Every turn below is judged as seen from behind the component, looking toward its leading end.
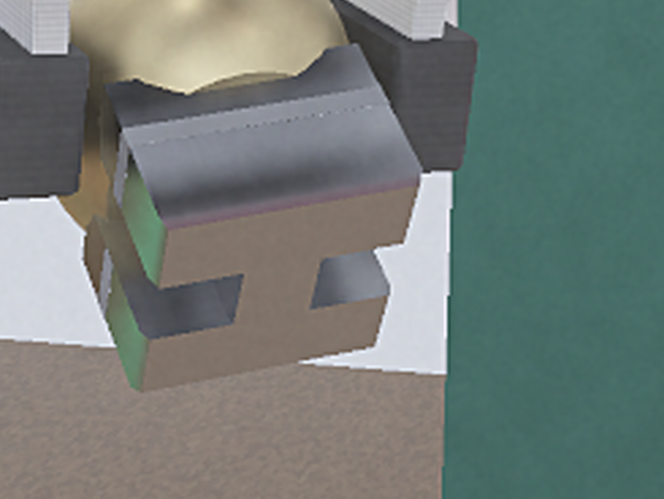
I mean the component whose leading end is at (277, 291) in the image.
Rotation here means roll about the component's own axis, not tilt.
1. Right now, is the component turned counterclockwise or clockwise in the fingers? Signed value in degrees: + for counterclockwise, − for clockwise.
-9.1
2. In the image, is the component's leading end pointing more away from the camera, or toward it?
toward
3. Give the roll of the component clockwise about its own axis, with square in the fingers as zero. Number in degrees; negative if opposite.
+9.1
